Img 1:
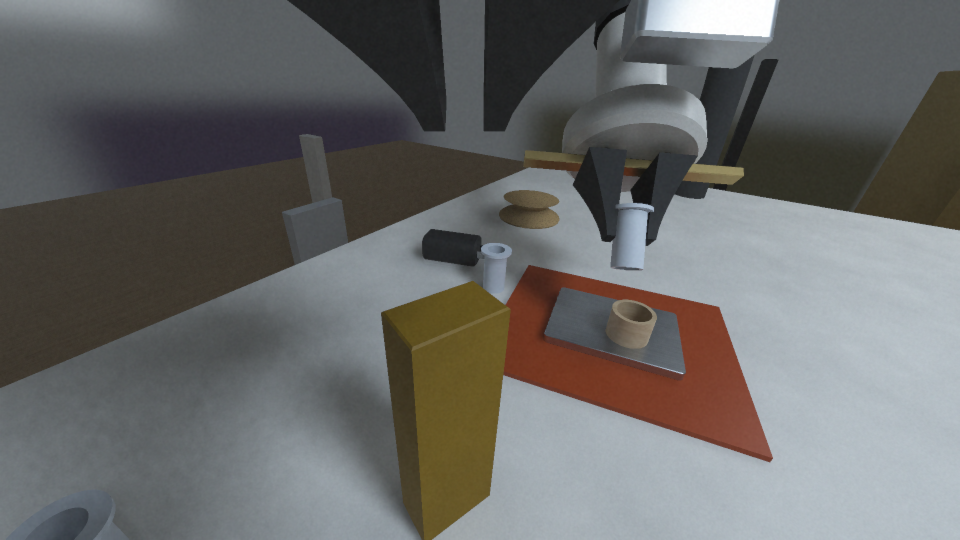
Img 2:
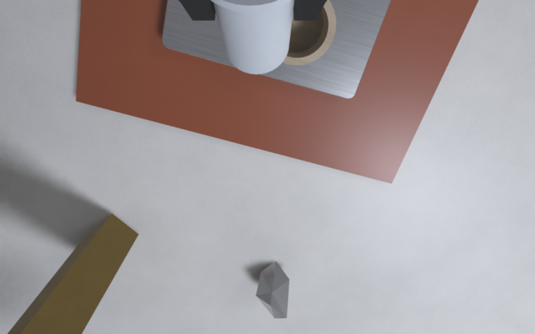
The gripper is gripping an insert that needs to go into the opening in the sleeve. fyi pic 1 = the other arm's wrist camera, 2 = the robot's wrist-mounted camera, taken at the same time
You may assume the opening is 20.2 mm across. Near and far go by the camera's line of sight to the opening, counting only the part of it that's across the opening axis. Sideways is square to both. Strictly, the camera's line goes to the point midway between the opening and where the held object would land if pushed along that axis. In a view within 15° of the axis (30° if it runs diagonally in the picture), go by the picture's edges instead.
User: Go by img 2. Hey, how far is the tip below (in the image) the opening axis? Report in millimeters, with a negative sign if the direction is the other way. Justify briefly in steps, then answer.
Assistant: Tip at (256, 43), opening at (298, 26)
Gap along the axis ≈ 29.7 mm
Pushed straight in, it lands at (260, 34)
Its miss has a component of 7.5 px toward the bottom of the picture
Scale that way ≈ 3.19 px/mm
Offset = 7.5 / 3.19 = 2.4 mm
Final answer: +2.4

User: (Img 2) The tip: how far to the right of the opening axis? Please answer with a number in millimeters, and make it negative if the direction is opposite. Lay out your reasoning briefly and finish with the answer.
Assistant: Tip at (256, 43), opening at (298, 26)
Gap along the axis ≈ 29.7 mm
Pushed straight in, it lands at (260, 34)
Its miss has a component of 37.6 px left
Scale that way ≈ 2.99 px/mm
Offset = 37.6 / 2.99 = 12.6 mm
Final answer: -12.6

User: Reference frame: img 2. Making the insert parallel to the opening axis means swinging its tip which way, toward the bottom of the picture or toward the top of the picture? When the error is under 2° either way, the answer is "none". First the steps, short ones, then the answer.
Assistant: Tip at (256, 43)
10 mm back along its center line: (255, 22)
If it were straight, that would be at (254, 48)
The difference has a component of 25.2 px toward the top of the picture
At about 4.5 px/mm, that's 25.2 / 4.5 = 5.6 mm
Its rear end leans asin(5.6 / 10) = 34° that way, so its tip points toward the bottom of the picture
Final answer: up
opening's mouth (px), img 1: (634, 311)
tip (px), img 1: (626, 268)
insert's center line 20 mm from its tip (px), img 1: (629, 233)
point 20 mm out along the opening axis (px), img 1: (643, 283)
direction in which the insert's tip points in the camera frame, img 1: [-0.11, 0.99, -0.07]
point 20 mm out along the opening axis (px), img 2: (302, 31)
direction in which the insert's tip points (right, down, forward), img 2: [0.00, 0.16, 0.99]
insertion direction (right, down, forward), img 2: [0.01, -0.42, 0.91]
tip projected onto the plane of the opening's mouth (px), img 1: (613, 311)

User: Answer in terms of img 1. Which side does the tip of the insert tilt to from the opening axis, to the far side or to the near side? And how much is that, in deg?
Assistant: 32° to the near side

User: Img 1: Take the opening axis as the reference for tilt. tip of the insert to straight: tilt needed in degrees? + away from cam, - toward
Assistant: +32°
